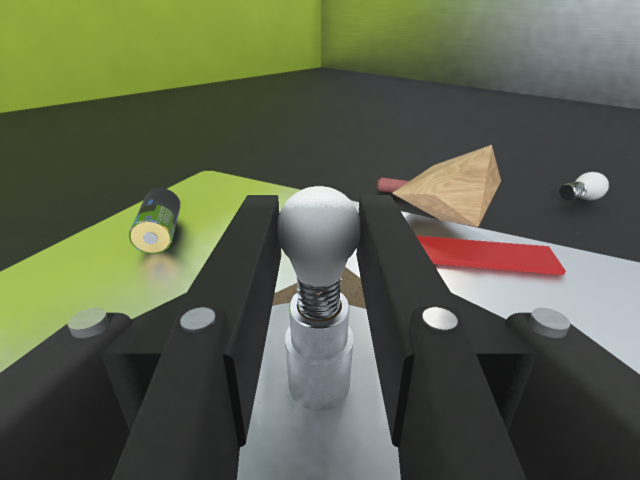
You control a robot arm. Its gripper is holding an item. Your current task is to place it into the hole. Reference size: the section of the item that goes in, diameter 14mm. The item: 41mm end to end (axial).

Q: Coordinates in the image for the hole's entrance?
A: [319, 304]

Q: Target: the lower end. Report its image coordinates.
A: [318, 305]

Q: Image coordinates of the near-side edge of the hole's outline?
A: [319, 321]

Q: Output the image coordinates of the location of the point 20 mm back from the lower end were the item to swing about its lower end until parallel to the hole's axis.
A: [318, 255]

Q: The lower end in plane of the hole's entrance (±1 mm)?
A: yes

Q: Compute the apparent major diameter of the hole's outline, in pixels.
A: 45

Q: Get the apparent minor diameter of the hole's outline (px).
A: 32

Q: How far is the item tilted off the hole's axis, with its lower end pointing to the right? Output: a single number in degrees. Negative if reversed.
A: 0

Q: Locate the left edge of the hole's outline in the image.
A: [296, 304]

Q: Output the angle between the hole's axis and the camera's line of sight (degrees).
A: 47

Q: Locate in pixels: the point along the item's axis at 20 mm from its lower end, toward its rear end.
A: [318, 255]

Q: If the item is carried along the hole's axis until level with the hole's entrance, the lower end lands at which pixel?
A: [318, 305]

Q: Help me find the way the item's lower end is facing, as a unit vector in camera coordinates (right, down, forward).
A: [0.00, 0.84, 0.54]

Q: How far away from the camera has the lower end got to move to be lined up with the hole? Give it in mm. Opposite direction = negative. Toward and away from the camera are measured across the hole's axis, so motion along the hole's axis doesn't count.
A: 0
